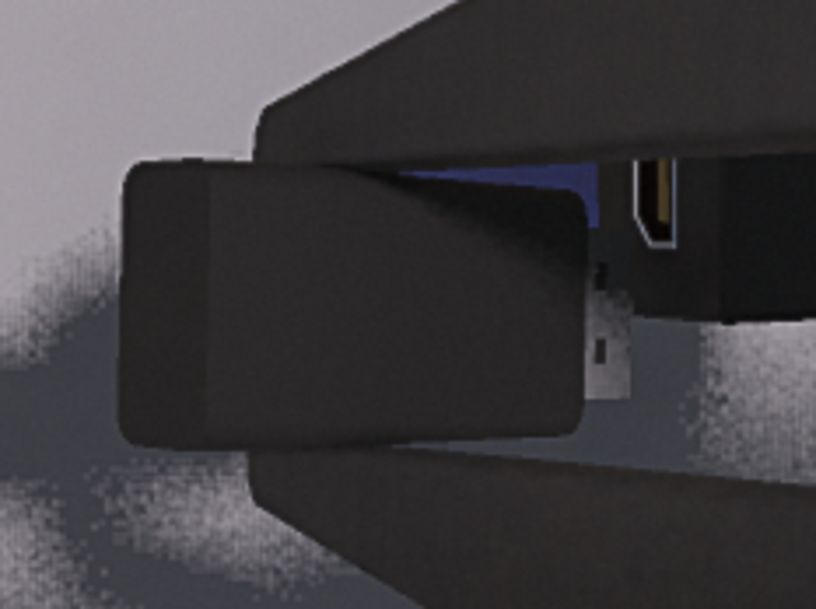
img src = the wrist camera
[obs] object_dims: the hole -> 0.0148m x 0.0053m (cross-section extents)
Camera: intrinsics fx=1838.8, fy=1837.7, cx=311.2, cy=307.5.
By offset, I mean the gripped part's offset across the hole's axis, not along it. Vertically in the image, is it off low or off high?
Low

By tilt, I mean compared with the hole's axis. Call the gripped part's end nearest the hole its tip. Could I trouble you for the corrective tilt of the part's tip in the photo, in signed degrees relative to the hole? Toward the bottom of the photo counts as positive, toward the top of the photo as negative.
-3°

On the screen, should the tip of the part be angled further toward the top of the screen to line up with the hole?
Yes

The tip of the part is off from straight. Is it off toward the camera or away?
away

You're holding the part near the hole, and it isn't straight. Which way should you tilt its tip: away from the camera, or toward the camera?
toward

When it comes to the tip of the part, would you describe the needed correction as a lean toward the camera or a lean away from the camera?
Toward

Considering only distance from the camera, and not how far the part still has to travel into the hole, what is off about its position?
It is too far from the camera

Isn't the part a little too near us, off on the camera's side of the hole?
No
